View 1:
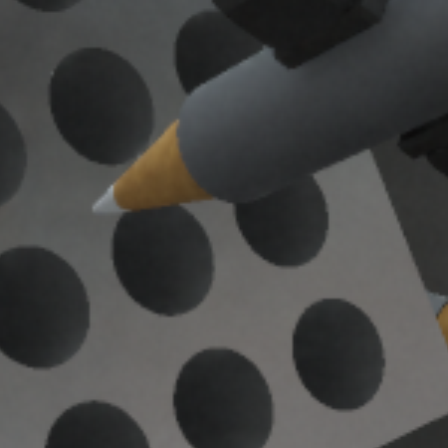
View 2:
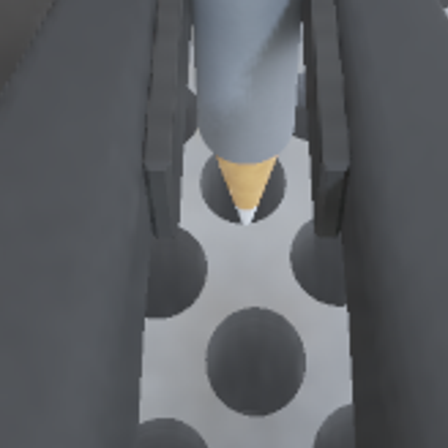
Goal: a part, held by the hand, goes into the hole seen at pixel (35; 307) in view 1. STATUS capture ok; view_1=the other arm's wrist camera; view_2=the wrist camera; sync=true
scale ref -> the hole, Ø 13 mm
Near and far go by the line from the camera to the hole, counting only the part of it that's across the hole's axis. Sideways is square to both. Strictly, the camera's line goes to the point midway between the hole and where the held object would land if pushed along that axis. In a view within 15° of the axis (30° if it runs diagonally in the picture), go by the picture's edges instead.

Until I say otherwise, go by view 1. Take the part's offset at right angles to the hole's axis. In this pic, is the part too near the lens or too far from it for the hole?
Too far
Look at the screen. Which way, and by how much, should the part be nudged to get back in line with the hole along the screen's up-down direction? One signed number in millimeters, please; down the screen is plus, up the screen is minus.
+6 mm
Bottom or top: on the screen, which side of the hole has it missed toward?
top
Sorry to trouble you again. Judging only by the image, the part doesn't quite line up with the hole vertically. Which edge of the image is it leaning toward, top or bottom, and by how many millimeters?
Top, 6 mm
